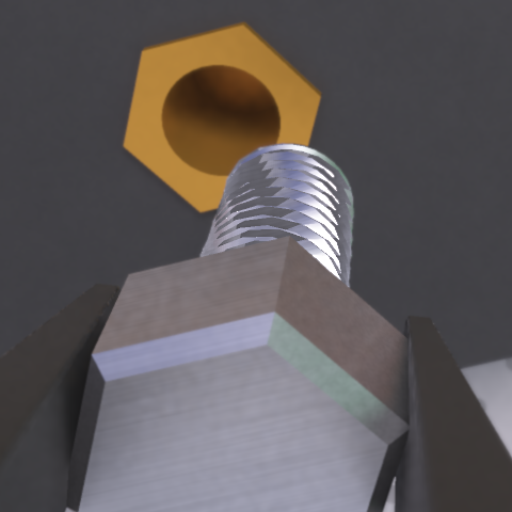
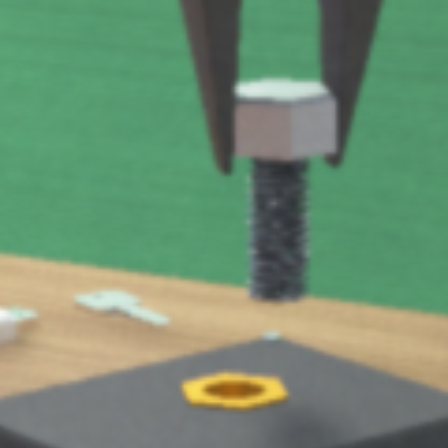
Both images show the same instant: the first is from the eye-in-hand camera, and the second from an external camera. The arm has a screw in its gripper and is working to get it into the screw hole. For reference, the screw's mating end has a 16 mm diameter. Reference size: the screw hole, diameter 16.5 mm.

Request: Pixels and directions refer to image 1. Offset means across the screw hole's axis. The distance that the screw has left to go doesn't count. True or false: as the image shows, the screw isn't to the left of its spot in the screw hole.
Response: True
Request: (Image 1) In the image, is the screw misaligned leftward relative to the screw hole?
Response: No
